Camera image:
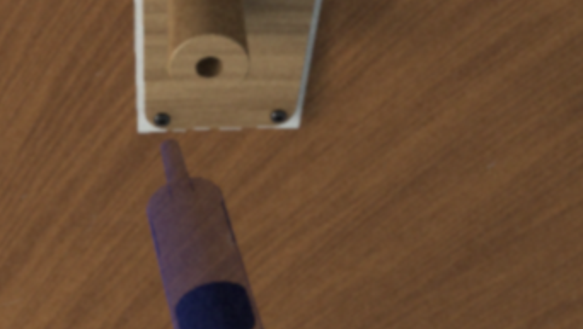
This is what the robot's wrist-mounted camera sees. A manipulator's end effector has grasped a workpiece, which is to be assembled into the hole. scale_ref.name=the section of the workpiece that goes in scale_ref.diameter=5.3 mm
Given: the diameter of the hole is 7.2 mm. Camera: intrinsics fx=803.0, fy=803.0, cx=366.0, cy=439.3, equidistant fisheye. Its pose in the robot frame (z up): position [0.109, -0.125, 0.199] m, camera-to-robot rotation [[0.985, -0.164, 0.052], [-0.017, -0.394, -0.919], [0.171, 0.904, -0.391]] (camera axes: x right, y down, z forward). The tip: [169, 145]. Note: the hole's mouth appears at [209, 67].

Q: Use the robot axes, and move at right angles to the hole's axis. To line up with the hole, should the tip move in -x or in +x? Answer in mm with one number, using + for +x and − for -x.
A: 10.5
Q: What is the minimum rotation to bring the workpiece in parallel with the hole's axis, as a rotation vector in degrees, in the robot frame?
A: [-1, -8, 0]
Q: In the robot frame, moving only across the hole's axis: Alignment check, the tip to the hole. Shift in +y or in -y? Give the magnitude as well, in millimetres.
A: 0.9 mm -y
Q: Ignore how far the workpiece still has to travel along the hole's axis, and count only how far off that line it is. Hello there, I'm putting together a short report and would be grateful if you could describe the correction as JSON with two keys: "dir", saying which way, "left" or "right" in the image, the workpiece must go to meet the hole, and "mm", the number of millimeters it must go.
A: {"dir": "right", "mm": 10.5}
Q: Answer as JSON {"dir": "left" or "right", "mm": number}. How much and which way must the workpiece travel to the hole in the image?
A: {"dir": "right", "mm": 10.5}
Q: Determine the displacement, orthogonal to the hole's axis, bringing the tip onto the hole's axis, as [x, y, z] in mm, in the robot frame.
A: [10.5, -0.9, 0.0]
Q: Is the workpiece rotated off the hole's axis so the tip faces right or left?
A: Left
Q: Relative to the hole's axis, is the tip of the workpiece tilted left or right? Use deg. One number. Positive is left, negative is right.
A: 9
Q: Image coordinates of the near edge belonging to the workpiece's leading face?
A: [168, 138]
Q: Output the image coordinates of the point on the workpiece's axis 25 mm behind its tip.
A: [190, 225]
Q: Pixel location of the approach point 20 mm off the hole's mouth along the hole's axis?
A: [213, 119]
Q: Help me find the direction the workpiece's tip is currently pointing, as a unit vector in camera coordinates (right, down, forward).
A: [-0.31, -0.88, 0.36]
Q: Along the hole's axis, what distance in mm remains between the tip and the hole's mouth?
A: 27.0 mm
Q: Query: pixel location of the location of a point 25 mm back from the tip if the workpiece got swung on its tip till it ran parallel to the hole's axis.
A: [172, 227]
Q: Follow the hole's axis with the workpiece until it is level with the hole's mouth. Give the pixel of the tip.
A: [167, 72]
